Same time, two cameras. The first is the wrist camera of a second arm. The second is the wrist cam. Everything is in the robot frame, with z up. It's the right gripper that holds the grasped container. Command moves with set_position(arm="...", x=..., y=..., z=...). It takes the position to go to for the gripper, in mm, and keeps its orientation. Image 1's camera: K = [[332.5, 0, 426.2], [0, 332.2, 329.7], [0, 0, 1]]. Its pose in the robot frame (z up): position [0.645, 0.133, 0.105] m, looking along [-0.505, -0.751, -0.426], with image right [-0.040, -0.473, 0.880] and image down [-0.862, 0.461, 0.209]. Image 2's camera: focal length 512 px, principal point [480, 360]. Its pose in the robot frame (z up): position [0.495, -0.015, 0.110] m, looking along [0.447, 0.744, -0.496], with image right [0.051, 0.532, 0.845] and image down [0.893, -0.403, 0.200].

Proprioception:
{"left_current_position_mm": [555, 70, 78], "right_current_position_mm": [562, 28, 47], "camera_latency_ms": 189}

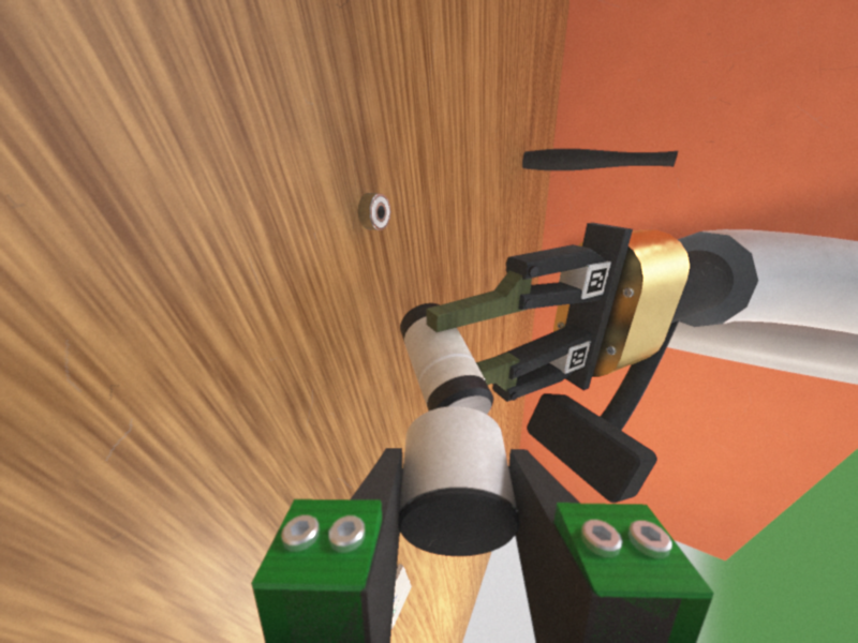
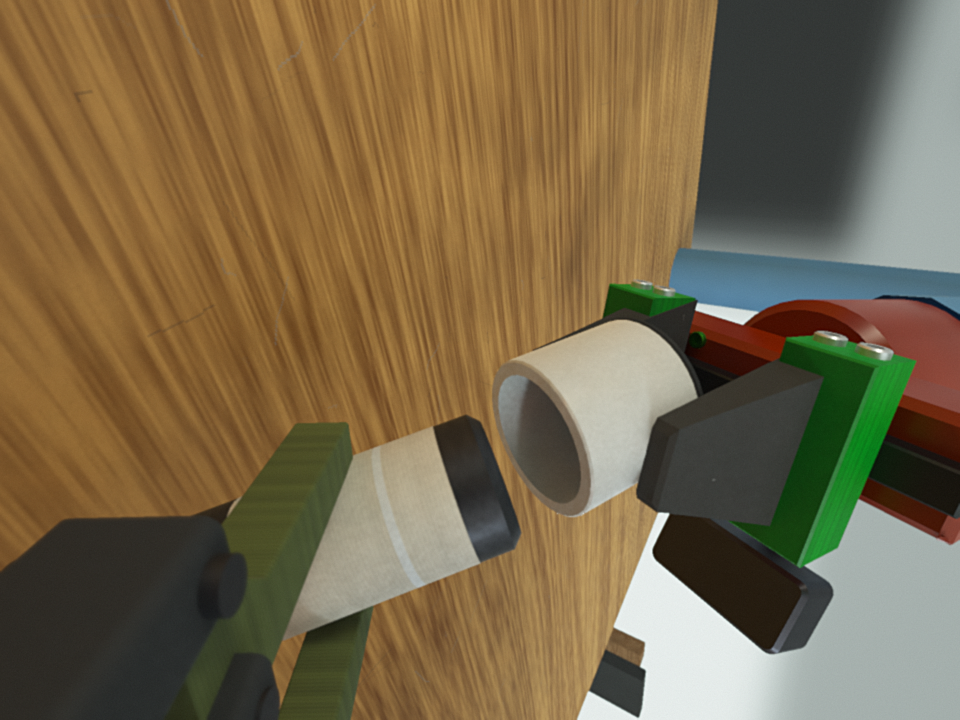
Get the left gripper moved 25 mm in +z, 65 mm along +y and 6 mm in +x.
set_position(arm="left", x=561, y=135, z=103)
